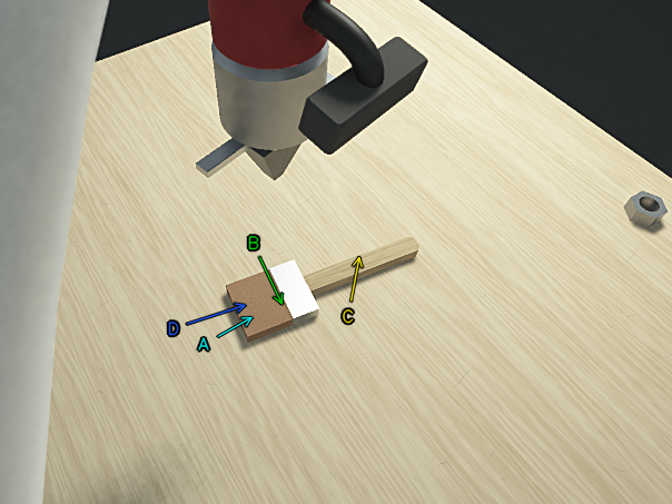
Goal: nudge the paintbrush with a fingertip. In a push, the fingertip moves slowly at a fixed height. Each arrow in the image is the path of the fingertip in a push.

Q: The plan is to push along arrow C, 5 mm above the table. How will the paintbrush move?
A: It slides, and turns counterclockwise by about 15° (seen from above).

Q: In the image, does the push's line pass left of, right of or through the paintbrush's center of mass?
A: Right of it

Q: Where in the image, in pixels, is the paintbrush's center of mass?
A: [306, 286]

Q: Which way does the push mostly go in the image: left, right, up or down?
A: up

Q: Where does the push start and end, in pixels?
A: From [351, 301] to [359, 257]
